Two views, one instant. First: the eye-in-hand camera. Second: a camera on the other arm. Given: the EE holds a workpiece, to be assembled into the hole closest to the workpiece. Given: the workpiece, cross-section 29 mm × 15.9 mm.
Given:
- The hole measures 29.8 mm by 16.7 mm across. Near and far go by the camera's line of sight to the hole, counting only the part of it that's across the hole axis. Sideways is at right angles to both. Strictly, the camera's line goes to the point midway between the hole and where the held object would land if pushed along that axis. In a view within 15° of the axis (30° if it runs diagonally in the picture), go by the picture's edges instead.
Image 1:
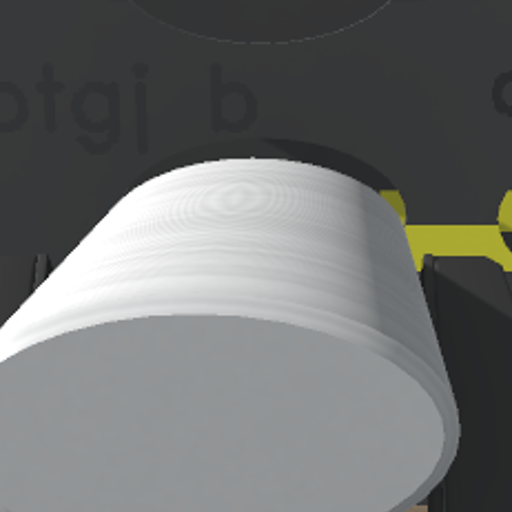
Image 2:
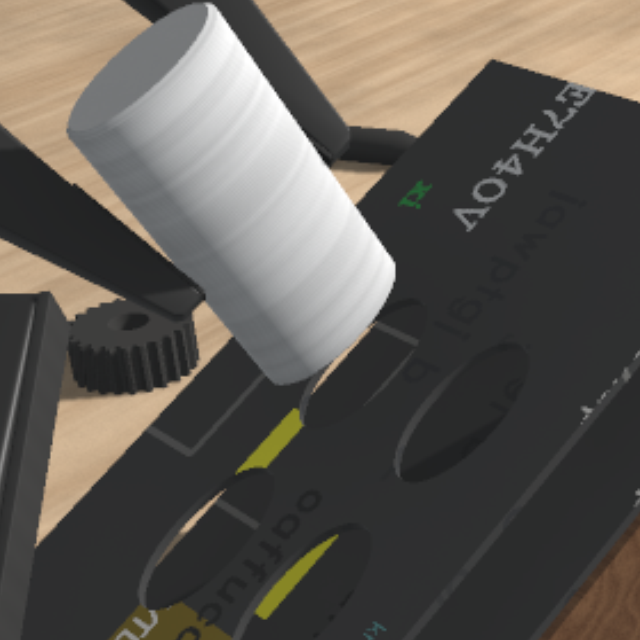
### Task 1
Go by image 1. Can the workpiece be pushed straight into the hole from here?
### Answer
Yes. It's lined up and straight, so slide it straight in.
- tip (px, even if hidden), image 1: [254, 239]
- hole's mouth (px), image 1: [262, 218]
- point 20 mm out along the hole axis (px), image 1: [251, 257]
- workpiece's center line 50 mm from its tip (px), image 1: [210, 393]
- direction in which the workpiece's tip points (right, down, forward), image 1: [0.00, -0.25, 0.97]
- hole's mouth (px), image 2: [363, 362]
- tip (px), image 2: [335, 323]
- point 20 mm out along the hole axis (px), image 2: [305, 286]
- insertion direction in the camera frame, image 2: [0.37, 0.61, 0.70]
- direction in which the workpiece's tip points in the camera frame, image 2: [0.37, 0.61, 0.70]
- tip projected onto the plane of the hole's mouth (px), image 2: [363, 360]
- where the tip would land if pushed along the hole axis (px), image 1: [259, 220]
